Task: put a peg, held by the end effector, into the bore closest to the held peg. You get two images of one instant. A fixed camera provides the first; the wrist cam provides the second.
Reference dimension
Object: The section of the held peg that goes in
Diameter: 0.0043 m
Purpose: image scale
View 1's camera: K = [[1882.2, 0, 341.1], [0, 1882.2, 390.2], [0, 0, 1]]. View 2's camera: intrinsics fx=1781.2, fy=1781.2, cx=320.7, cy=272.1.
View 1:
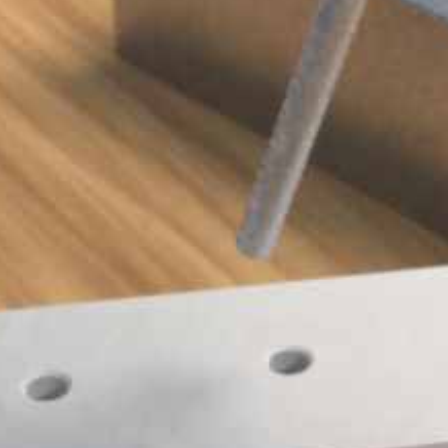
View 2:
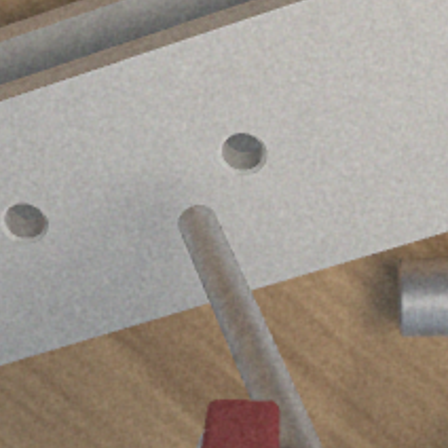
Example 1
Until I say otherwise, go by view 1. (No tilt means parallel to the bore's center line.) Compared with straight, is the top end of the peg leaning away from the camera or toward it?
Toward
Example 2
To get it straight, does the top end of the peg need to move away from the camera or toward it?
Away
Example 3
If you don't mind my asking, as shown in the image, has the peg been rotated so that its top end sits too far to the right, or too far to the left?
Its top end sits 17° too far to the right.
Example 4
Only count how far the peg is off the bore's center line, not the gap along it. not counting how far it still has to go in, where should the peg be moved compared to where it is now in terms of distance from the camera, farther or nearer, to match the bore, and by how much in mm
nearer, 0.9 mm
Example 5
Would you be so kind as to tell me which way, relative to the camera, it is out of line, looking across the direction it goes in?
Away from the camera
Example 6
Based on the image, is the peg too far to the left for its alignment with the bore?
Yes
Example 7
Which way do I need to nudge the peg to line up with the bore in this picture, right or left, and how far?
Right, 3.7 mm
